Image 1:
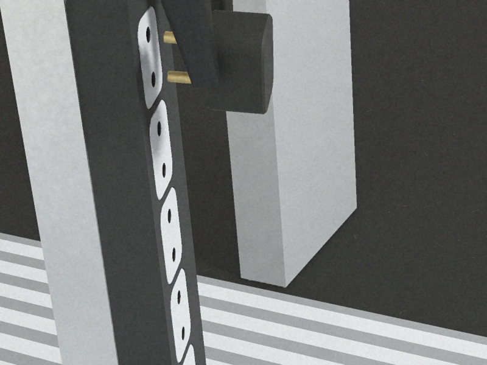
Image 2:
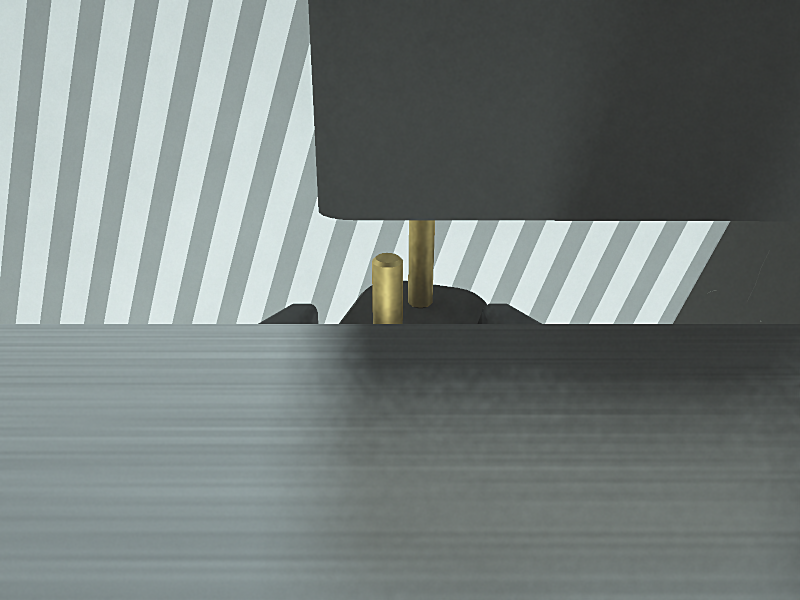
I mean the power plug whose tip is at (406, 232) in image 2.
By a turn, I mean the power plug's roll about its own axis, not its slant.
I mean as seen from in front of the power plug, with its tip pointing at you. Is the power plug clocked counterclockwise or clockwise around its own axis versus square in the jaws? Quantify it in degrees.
17 degrees clockwise

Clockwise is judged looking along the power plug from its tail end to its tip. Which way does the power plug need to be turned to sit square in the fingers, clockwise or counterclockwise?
clockwise

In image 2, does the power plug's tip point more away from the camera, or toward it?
toward

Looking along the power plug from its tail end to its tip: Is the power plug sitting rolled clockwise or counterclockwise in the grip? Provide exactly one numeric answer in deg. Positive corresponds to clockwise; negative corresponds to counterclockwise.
-17
